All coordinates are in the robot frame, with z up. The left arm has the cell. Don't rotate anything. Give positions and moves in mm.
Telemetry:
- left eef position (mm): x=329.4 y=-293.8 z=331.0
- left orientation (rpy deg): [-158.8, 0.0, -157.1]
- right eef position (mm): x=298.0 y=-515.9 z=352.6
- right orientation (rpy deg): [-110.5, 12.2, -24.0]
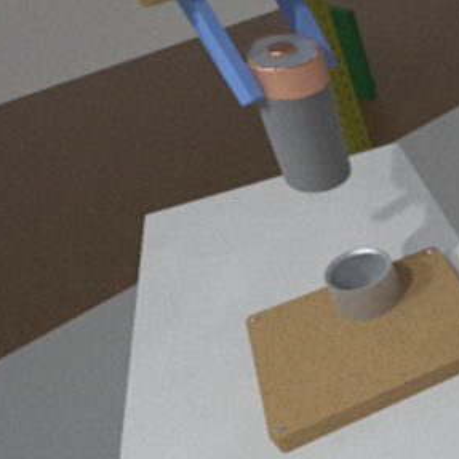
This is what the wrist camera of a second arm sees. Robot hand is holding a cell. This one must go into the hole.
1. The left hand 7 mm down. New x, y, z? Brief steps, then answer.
Now at x=329.4 y=-293.8 z=331.0
Move by x=0.0 y=0.0 z=-7.0
x: 329.4 + 0.0 = 329.4
y: -293.8 + 0.0 = -293.8
z: 331.0 - 7.0 = 324.0
=> x=329.4 y=-293.8 z=324.0
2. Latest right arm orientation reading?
[-110.5, 12.2, -24.0]
